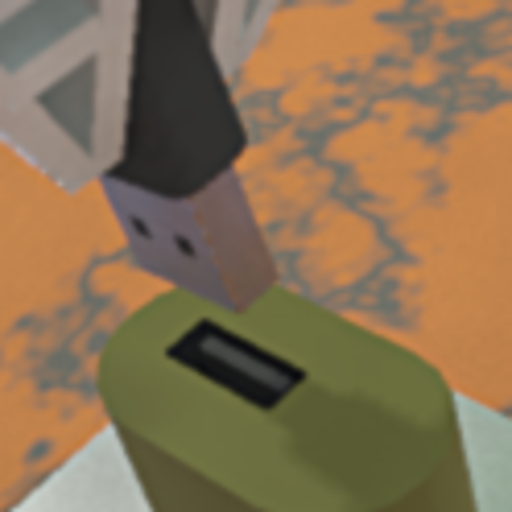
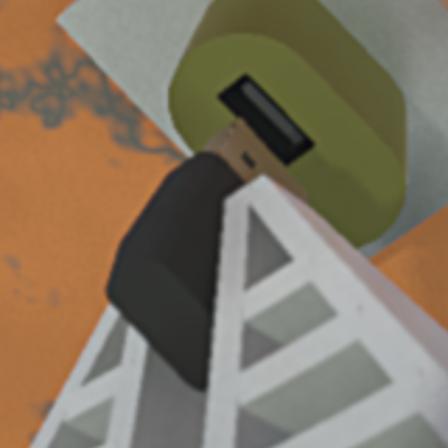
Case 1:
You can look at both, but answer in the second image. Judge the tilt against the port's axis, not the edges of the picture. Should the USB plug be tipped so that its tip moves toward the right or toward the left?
Its tip should move toward the left.
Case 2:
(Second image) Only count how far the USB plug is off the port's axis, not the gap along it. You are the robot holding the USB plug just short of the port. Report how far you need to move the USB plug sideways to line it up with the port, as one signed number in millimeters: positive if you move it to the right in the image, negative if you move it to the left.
-0.7 mm
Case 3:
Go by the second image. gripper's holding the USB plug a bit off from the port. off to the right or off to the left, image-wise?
to the right
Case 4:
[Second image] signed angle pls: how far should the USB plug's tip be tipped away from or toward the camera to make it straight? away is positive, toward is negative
-2°
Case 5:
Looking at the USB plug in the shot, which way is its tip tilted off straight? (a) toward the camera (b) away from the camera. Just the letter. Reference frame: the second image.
b
